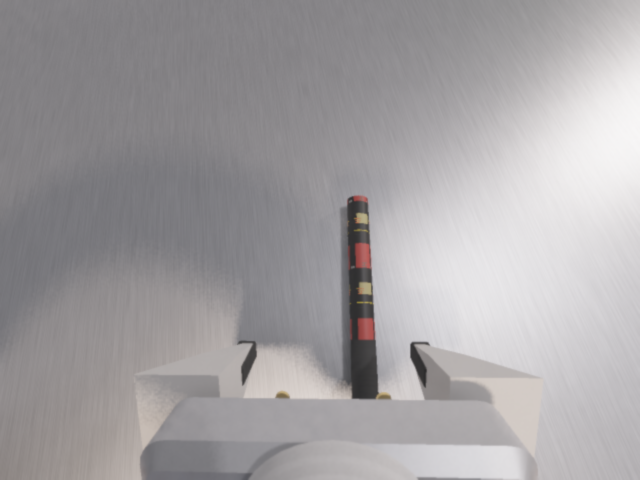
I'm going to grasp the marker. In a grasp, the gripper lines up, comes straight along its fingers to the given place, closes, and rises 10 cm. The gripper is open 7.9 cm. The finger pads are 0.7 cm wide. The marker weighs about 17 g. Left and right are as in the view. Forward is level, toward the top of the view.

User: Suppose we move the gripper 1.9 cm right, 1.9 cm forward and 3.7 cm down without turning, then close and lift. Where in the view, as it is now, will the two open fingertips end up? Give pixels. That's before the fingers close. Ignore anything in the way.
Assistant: [301, 319] and [422, 319]

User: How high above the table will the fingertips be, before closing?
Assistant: 0.7 cm

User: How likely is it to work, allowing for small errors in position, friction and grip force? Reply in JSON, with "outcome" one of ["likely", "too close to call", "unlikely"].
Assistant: {"outcome": "likely"}

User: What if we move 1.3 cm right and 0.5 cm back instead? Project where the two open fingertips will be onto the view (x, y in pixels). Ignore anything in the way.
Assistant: [280, 359] and [436, 361]

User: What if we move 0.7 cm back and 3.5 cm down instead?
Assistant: [269, 360] and [396, 361]

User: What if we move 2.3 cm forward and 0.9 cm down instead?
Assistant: [263, 306] and [401, 306]

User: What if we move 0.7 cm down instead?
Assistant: [260, 349] and [406, 349]

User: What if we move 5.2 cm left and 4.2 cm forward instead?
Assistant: [173, 271] and [309, 271]

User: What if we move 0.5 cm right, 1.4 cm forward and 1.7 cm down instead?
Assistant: [273, 323] and [408, 324]

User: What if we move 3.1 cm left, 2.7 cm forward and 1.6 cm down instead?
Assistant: [217, 301] and [346, 301]
